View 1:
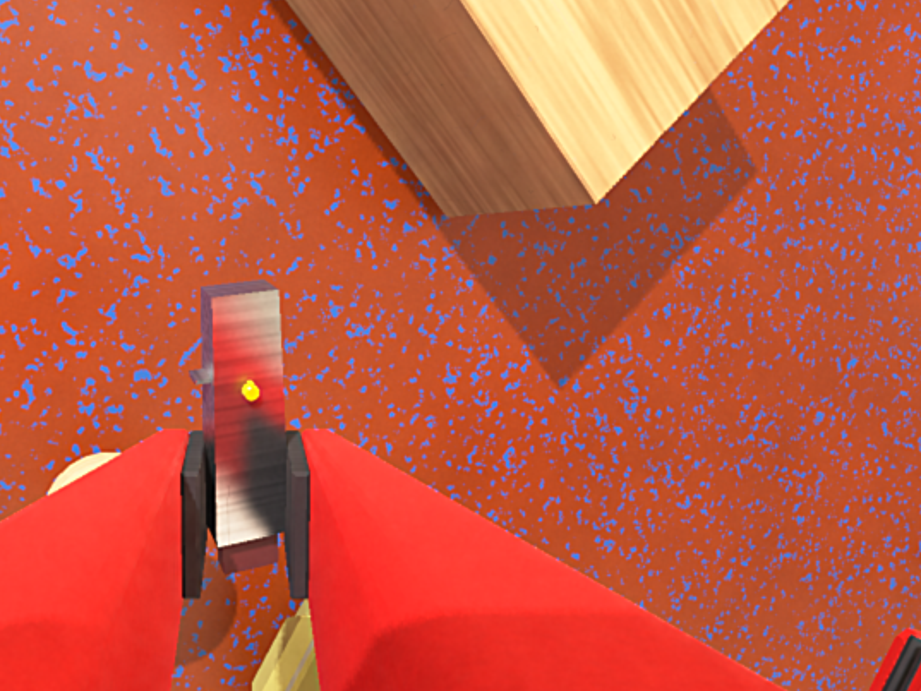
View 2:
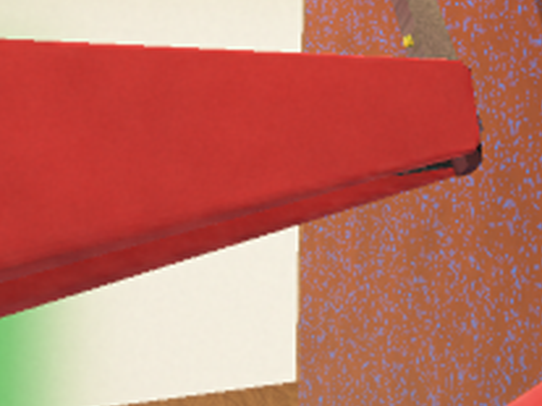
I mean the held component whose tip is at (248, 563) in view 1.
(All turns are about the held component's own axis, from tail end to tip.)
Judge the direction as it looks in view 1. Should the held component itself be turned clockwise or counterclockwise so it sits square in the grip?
clockwise
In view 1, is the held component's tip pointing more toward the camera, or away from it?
away
